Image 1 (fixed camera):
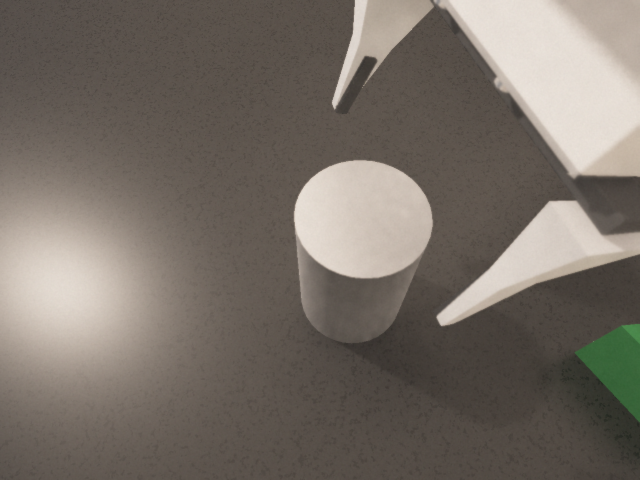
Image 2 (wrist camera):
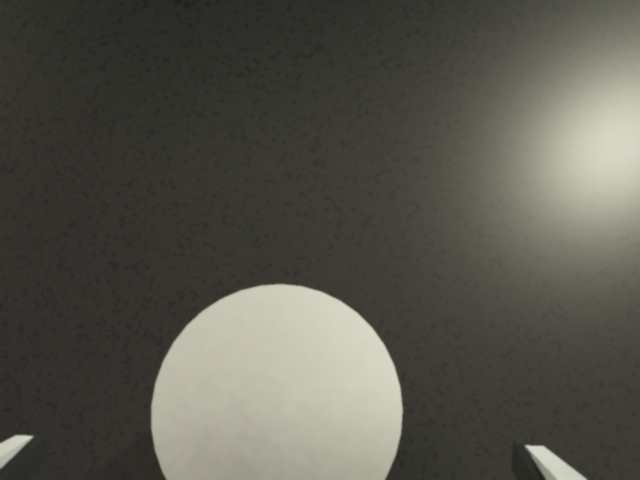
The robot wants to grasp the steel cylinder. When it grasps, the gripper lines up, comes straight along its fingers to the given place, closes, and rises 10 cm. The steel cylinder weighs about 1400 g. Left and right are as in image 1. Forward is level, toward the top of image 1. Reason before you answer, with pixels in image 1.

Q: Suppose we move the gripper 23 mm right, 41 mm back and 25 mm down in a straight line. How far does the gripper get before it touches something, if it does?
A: Path of the gripper's tip: [384, 200] to [443, 324]
Height above the table: 86 mm to 61 mm
After 28 mm, a finger hits the steel cylinder at [365, 171].
Answer: About 28 mm
